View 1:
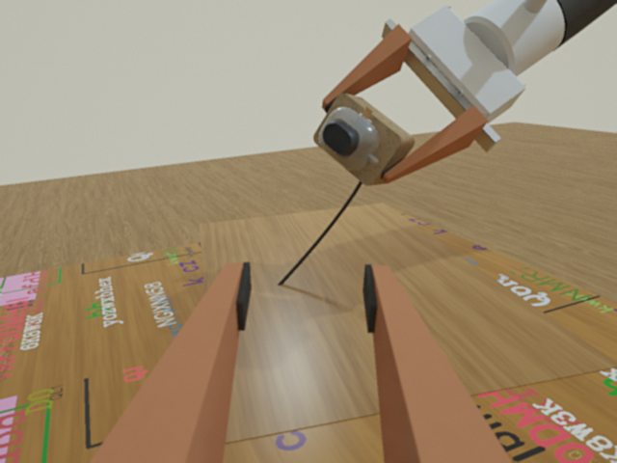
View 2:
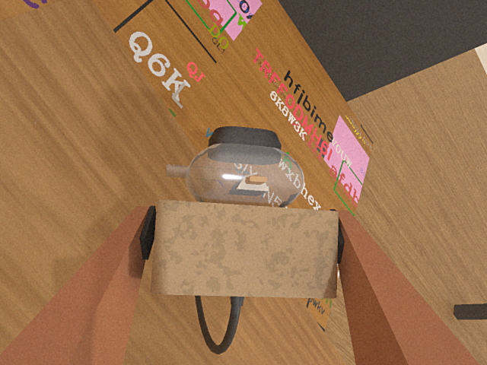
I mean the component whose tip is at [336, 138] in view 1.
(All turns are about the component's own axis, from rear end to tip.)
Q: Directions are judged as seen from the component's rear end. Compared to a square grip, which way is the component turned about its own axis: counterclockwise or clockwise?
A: clockwise
